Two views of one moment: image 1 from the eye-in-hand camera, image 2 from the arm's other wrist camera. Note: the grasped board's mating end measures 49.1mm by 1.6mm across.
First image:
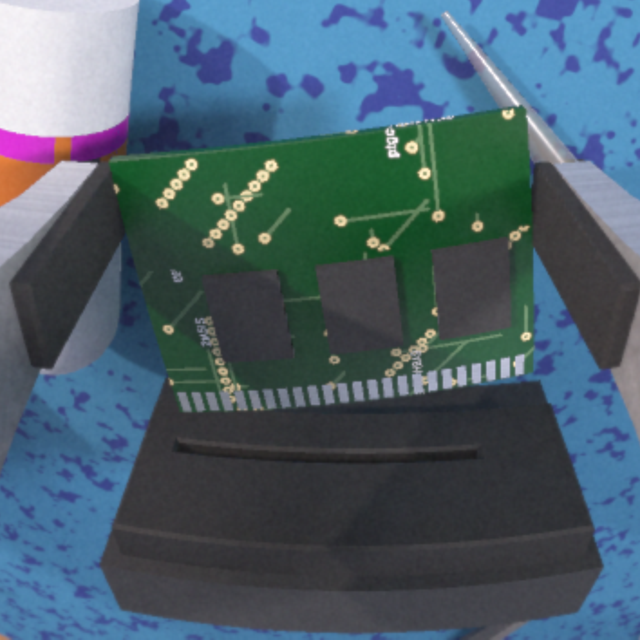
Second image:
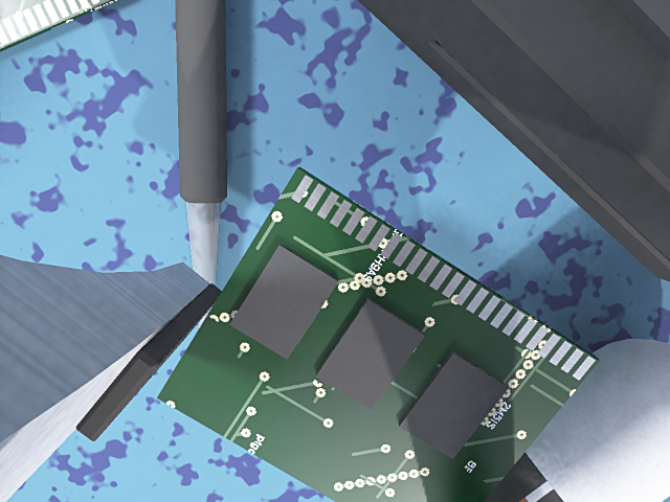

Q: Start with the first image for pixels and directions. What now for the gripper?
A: Tilt the grasped board's back end 8 degrees right and 3 degrees toward the camera, pivoting on its leading end. Move the grasped board 4.0 mm left and 7.1 mm away from the camera. Then slide it straight in.

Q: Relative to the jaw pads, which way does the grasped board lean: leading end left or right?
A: Right

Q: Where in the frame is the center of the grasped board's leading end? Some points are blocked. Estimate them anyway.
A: (355, 399)

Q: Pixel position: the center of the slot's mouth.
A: (327, 455)

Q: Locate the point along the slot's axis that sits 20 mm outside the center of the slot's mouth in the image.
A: (327, 372)

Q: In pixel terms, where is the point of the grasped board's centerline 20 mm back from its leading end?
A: (336, 282)

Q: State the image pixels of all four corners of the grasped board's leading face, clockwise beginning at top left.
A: (186, 405), (526, 367), (529, 374), (184, 412)

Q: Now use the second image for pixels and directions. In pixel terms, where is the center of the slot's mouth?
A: (559, 161)

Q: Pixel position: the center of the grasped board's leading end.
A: (452, 264)

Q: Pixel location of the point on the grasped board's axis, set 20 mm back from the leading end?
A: (371, 378)

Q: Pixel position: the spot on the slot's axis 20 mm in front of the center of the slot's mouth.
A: (466, 264)

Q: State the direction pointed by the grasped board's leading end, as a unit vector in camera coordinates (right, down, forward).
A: [0.54, -0.82, -0.19]

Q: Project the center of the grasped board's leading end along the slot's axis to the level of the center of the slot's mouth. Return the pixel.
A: (563, 142)

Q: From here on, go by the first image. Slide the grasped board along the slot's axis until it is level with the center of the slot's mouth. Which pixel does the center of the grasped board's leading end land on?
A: (352, 487)

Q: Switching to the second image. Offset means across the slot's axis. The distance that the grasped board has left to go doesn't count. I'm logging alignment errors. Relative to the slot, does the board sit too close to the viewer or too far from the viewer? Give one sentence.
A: It sits too close to the viewer.

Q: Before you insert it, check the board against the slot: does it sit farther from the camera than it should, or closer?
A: Closer
